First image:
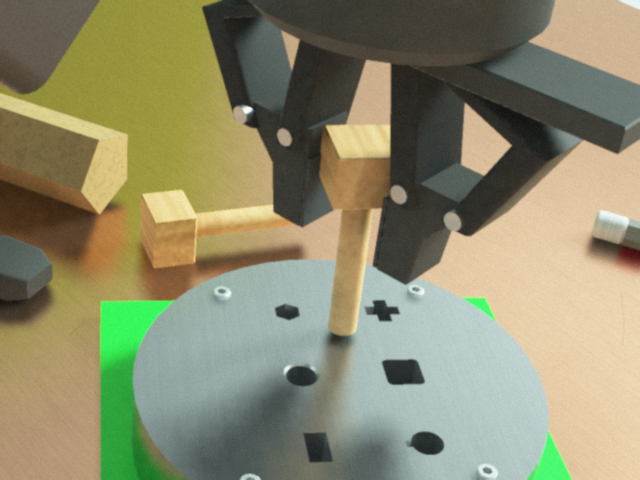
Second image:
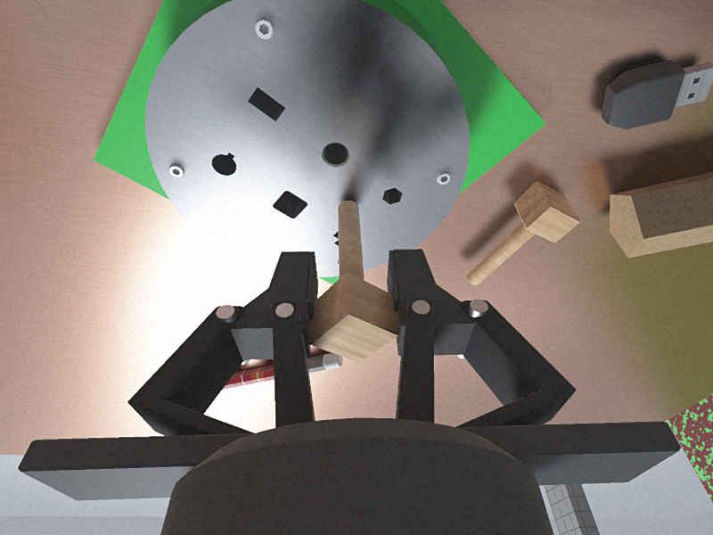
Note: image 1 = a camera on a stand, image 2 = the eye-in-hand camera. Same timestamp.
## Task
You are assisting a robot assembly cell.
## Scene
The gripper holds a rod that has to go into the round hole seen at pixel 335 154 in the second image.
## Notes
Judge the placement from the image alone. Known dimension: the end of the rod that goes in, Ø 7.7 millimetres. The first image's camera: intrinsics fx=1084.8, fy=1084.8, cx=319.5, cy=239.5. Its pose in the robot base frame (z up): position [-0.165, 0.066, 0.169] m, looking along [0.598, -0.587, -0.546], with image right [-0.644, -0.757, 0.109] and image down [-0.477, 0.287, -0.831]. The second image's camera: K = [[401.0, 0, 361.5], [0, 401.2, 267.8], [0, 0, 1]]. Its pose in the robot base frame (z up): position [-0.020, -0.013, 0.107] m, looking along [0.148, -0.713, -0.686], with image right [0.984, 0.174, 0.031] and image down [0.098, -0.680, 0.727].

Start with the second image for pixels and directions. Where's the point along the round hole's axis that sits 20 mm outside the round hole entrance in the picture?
(334, 191)

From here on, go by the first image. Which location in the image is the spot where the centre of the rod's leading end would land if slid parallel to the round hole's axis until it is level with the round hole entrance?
(341, 333)

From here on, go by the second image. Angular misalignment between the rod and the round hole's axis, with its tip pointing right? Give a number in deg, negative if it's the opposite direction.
-1

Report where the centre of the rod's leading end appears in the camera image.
(348, 209)

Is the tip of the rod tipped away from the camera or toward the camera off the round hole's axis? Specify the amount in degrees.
0°

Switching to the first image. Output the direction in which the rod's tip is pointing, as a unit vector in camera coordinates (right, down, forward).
[-0.09, 0.84, 0.54]

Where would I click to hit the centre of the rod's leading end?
(342, 326)

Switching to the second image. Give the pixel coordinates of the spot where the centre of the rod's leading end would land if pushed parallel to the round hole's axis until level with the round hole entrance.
(348, 205)

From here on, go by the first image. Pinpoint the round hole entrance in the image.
(301, 374)

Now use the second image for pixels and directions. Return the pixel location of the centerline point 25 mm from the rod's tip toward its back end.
(350, 257)

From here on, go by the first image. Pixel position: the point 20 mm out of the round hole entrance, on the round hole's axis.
(309, 312)

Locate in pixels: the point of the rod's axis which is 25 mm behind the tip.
(352, 249)

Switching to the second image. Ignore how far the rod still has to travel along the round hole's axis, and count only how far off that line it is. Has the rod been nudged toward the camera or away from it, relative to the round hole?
Away from it

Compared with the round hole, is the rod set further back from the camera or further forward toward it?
Further back
